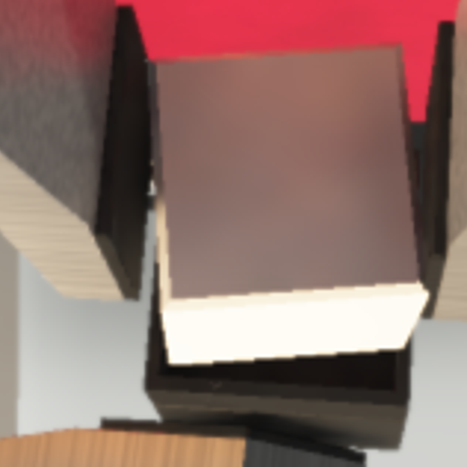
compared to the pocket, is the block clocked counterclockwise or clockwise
counterclockwise
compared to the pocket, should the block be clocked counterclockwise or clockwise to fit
clockwise
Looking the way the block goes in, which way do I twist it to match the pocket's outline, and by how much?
Clockwise, 8°
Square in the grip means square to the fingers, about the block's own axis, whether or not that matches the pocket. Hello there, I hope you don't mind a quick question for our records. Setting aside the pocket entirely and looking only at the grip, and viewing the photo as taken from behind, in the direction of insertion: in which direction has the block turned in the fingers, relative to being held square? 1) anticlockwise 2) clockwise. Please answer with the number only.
1
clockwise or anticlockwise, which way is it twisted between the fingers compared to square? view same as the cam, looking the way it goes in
anticlockwise
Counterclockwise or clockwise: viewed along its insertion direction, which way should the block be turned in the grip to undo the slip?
It should be turned clockwise in the grip.
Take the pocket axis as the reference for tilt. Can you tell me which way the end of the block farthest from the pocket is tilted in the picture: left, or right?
Right
